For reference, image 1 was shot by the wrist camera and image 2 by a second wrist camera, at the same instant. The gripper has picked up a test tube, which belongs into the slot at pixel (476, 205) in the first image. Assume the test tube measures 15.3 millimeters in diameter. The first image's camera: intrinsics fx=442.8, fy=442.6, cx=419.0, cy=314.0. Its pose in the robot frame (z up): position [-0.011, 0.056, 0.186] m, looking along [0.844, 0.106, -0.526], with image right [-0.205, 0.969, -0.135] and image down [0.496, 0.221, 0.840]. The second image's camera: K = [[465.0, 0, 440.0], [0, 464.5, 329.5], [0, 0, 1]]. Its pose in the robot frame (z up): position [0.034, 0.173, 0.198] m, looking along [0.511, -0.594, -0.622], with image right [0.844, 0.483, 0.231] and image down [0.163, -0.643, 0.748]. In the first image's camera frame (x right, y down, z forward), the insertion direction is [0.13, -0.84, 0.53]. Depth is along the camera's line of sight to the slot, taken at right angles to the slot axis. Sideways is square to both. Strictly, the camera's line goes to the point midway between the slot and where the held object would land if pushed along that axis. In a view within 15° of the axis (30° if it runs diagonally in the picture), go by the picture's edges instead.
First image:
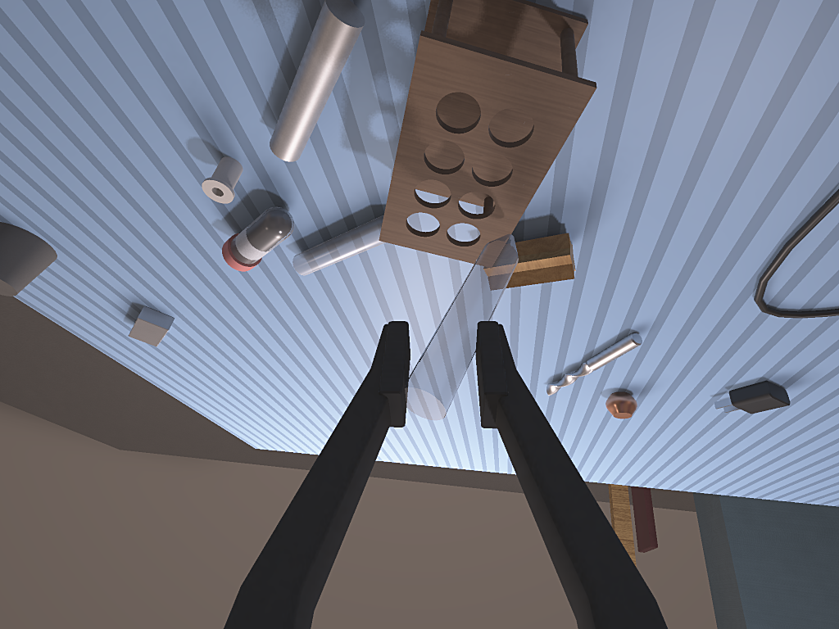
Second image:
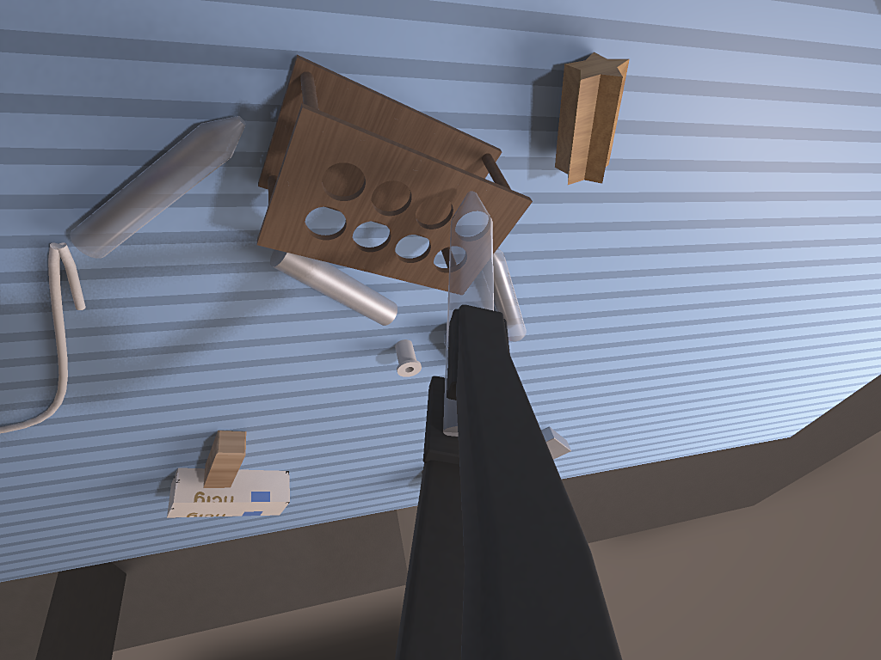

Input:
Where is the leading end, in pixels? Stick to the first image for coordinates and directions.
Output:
(509, 237)
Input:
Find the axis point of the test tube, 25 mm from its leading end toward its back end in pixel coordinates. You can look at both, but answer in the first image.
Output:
(491, 272)
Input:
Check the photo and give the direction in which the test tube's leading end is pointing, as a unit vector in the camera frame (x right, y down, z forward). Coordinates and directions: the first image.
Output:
[0.42, -0.66, 0.63]
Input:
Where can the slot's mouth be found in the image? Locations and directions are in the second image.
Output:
(434, 213)
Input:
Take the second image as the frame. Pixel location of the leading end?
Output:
(471, 194)
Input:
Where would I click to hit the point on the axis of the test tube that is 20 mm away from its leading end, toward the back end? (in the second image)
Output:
(471, 236)
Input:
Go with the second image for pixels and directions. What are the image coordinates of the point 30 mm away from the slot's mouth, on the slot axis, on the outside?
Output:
(452, 261)
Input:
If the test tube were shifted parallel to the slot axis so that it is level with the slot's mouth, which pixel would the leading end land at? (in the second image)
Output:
(465, 182)
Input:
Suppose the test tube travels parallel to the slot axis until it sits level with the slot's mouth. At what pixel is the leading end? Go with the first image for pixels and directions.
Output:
(510, 223)
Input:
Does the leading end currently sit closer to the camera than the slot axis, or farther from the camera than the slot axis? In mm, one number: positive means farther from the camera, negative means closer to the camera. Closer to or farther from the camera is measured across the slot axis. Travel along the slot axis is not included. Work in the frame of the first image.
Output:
+9.7
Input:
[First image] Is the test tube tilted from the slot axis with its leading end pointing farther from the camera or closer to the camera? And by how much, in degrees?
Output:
13° farther
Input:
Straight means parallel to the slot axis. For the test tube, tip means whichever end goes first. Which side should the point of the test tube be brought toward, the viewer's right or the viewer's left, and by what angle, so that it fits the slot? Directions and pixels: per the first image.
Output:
The viewer's left, 16°
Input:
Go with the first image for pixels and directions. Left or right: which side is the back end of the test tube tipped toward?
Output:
Left
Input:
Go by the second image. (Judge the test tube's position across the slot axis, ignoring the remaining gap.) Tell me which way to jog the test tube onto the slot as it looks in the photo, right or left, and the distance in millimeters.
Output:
Left, 16.2 millimeters
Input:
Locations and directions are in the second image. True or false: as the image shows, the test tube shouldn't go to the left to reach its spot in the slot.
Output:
False
